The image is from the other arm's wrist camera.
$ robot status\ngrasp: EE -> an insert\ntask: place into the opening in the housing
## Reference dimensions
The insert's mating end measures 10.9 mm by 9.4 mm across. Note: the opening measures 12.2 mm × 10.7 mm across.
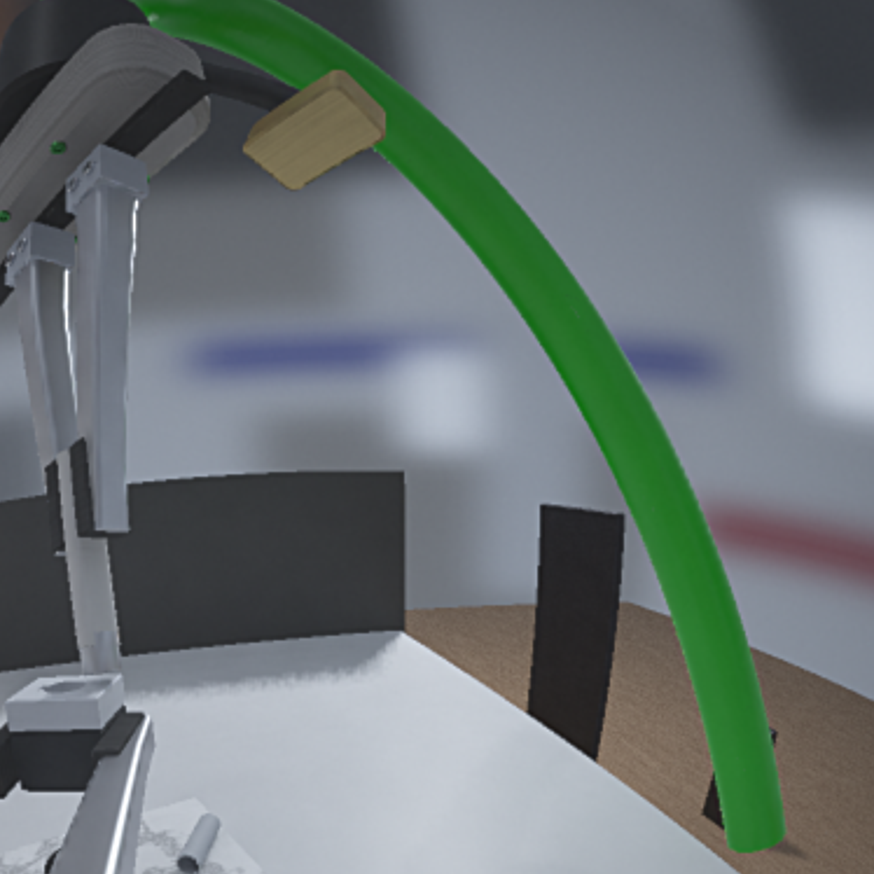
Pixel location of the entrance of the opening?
(64, 686)
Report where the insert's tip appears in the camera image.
(103, 672)
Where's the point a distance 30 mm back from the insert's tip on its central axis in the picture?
(87, 553)
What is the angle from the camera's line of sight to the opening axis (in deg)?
76°
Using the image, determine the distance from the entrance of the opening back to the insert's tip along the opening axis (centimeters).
0.2 cm
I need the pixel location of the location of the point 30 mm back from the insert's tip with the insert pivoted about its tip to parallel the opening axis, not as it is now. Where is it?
(91, 548)
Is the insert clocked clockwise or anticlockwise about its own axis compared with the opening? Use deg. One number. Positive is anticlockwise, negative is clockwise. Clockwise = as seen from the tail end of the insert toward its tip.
-28
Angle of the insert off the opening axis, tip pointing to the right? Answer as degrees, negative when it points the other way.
2
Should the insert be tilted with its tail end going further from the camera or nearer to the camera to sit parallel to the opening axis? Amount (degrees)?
Nearer, 16°
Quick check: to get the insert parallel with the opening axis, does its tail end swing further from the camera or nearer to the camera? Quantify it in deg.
Nearer, 16°
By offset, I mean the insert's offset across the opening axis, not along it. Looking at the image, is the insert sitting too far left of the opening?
No
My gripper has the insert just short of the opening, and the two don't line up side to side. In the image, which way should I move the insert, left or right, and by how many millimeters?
Left, 10 mm
